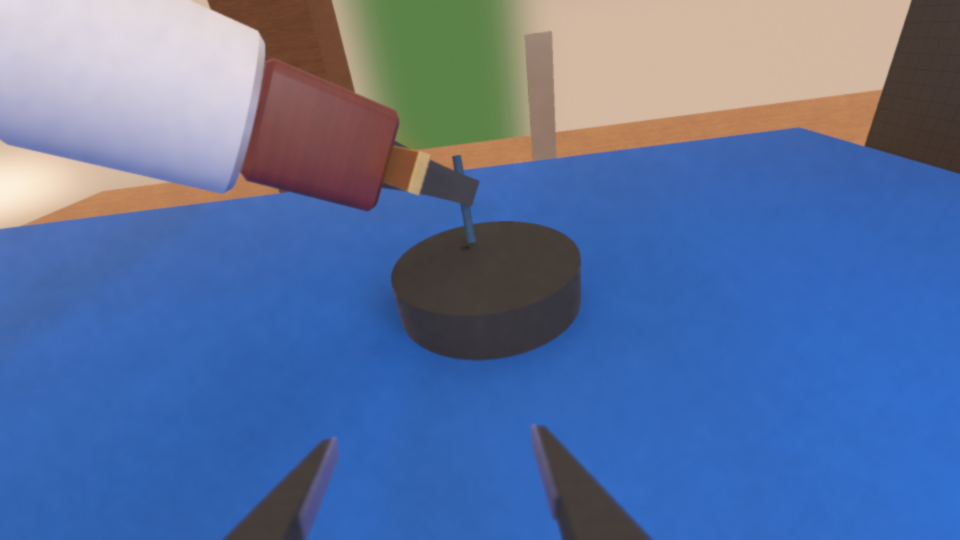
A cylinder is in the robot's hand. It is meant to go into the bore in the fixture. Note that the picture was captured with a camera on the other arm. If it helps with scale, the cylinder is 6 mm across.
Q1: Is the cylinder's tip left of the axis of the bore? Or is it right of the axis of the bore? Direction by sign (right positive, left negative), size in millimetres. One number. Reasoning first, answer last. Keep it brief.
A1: Leading end at (471, 242), bore at (464, 248)
Gap along the axis ≈ 3.5 mm
Pushed straight in, it lands at (472, 247)
Its miss has a component of 7.8 px right
Scale that way ≈ 1.51 px/mm
Offset = 7.8 / 1.51 = 5.2 mm
Answer: 5.2
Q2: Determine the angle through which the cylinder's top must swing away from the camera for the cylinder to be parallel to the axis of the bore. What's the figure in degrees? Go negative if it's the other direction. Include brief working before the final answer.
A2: If it were straight, the cylinder would be seen about 64° from end-on
It's seen about 88° from end-on
Its top leans 88 - 64 = 24° away from the camera, so its leading end points toward the camera
Answer: -24
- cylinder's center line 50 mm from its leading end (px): (458, 165)
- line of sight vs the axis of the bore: 64°
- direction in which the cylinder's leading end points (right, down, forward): [0.17, 0.98, 0.11]
